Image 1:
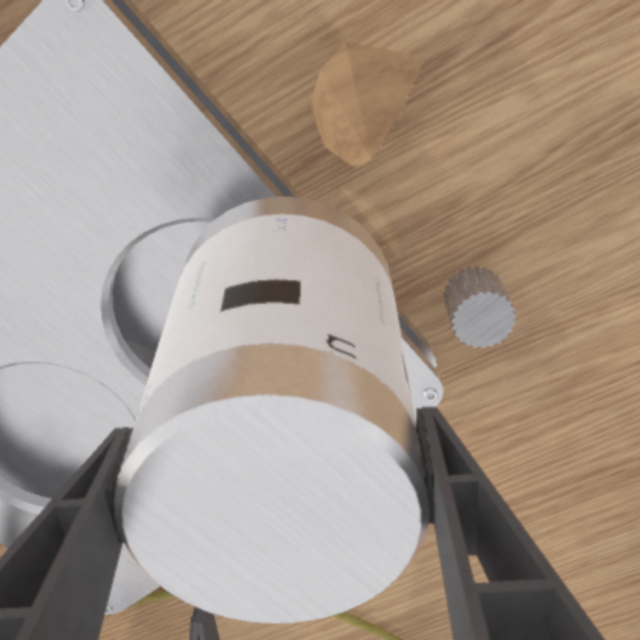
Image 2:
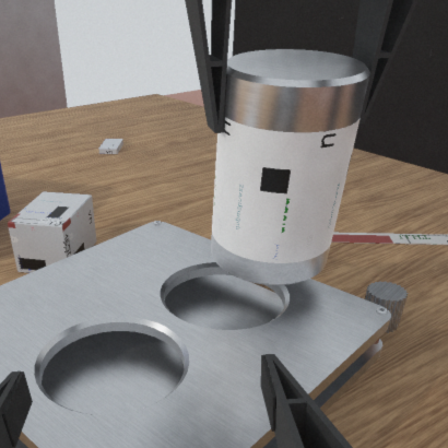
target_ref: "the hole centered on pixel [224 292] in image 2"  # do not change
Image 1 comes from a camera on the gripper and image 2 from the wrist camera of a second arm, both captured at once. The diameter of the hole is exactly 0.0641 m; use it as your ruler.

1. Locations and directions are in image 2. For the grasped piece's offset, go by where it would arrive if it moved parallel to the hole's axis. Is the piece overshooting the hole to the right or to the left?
right
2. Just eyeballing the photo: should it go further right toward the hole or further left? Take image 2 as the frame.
It should go further left.
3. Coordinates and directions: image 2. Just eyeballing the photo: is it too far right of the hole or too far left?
It's too far right.
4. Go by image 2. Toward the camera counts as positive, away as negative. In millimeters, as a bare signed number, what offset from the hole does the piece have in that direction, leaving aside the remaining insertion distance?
-21.6
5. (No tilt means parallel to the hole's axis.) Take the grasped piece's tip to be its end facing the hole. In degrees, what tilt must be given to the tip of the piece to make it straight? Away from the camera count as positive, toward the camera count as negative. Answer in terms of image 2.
-3.7°
